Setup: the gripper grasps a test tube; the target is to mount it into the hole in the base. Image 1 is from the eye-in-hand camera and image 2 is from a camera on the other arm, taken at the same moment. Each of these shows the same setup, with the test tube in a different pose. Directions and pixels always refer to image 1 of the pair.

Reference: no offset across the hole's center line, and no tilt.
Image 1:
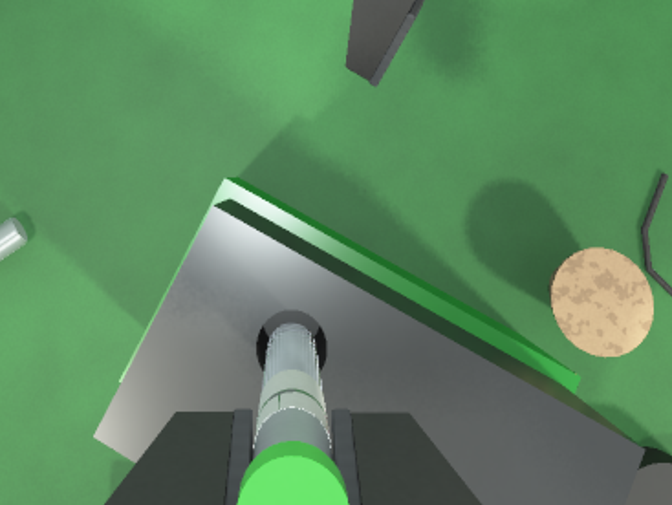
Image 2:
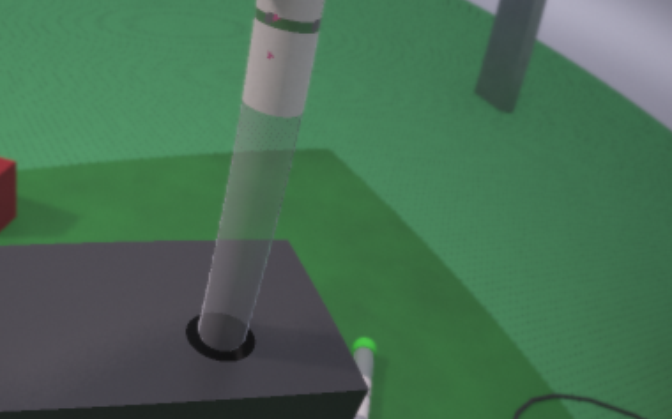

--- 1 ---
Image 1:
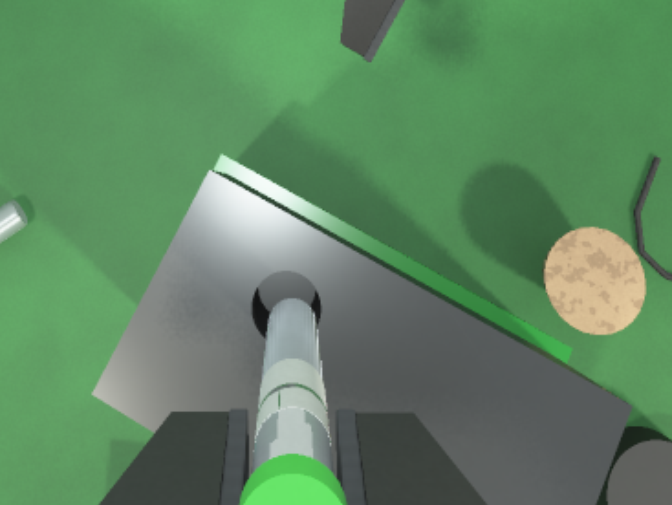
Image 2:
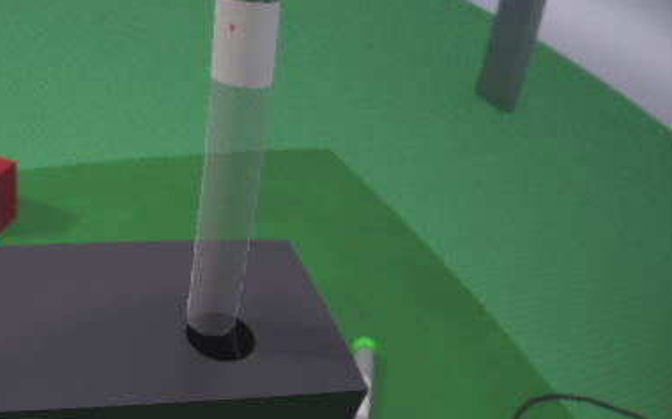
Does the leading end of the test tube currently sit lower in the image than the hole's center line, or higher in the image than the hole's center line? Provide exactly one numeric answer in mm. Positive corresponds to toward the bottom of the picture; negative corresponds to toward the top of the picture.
2.2
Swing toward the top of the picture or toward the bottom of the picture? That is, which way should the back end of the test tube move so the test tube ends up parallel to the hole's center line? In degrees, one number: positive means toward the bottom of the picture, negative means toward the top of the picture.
-4
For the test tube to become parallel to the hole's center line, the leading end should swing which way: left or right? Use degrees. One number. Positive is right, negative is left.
0
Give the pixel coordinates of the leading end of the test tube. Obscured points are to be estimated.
(292,323)

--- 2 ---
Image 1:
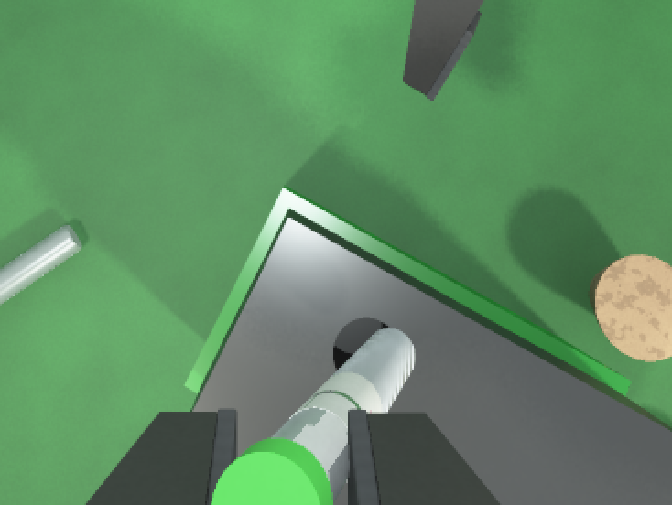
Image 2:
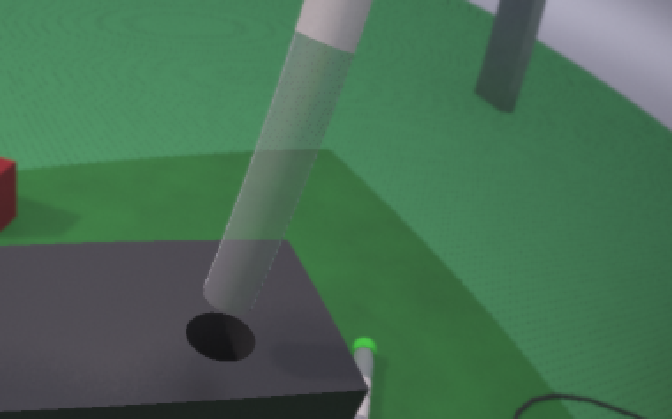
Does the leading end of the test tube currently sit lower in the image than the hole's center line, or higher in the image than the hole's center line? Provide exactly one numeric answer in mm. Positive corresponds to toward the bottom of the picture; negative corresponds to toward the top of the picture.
-1.9
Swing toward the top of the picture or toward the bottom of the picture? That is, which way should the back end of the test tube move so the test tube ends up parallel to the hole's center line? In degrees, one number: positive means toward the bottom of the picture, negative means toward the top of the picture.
0
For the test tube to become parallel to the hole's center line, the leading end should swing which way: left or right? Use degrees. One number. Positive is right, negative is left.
-13
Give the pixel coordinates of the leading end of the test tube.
(391,353)

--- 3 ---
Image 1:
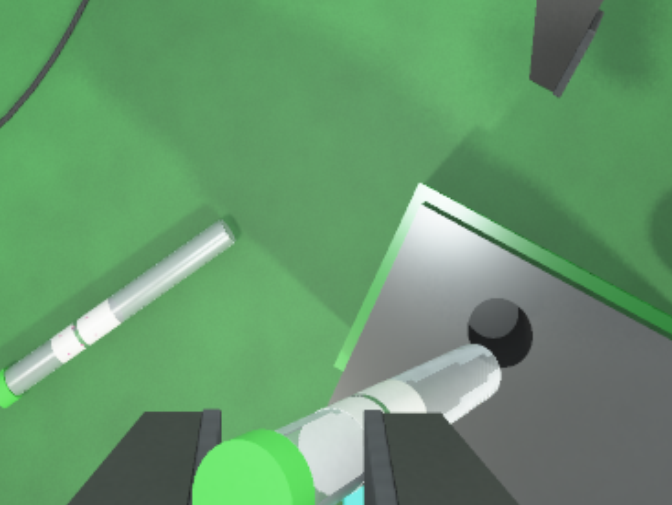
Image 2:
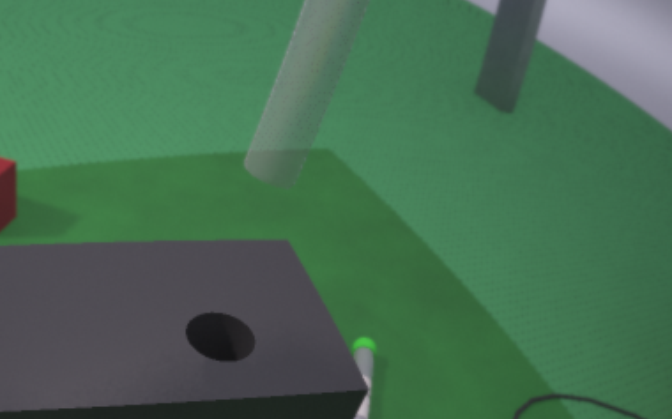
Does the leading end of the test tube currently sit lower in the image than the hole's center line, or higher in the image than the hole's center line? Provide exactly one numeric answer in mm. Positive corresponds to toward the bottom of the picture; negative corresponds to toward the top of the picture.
2.3
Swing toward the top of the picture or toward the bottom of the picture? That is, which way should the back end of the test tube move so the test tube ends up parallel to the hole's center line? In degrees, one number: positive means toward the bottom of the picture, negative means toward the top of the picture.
1
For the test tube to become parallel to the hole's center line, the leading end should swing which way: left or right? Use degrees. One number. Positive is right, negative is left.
-15
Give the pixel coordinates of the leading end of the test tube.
(476,370)

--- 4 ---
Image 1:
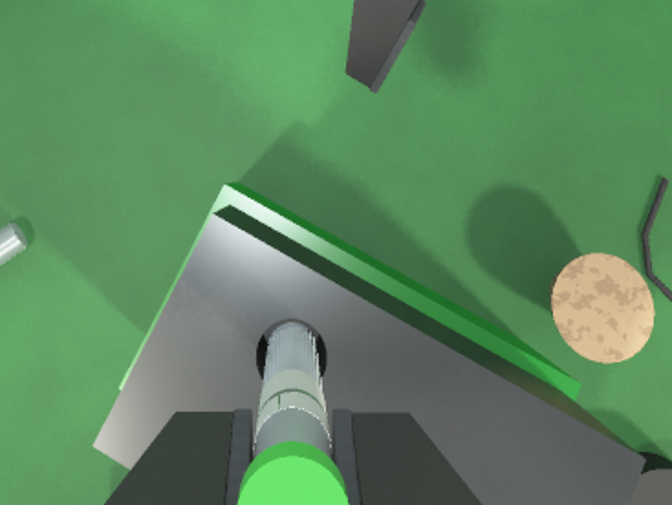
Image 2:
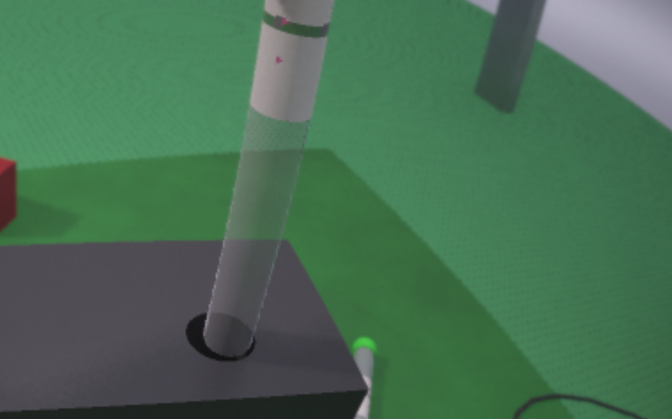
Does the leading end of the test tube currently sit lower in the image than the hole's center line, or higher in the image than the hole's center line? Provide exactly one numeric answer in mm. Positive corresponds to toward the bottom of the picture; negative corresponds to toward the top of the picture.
-1.6
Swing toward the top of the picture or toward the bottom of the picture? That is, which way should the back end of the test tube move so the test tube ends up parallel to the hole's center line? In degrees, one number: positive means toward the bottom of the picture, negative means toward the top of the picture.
0
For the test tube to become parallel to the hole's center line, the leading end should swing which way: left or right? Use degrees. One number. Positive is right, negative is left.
0
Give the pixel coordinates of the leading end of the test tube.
(291,347)
